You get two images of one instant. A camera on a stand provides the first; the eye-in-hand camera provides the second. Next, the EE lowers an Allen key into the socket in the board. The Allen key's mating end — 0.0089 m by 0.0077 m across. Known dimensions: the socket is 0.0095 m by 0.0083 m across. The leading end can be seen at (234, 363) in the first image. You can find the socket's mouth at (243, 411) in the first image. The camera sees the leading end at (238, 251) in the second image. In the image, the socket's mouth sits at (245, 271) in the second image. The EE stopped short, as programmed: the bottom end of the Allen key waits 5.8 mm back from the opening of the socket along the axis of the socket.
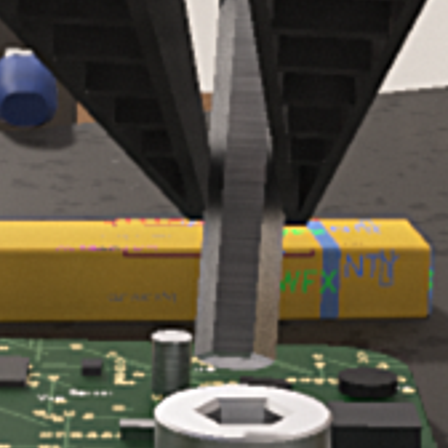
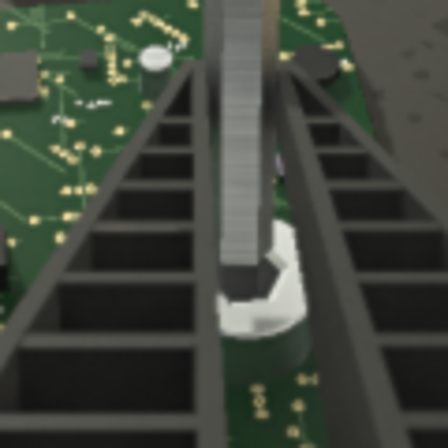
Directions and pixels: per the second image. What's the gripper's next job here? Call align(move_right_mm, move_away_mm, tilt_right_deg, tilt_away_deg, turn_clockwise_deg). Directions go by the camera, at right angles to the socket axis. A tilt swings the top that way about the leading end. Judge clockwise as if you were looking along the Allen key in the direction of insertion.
align(1.1, 1.4, 1, -27, -6)
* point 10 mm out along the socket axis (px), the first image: (246, 323)
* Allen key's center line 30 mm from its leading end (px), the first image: (252, 98)
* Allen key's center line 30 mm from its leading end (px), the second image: (241, 20)
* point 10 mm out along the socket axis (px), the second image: (247, 222)
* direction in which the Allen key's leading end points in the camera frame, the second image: [0.00, 0.96, 0.29]
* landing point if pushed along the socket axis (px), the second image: (236, 279)
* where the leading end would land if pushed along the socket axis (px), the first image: (232, 414)
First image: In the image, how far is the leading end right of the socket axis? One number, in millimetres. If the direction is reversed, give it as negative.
-1.2
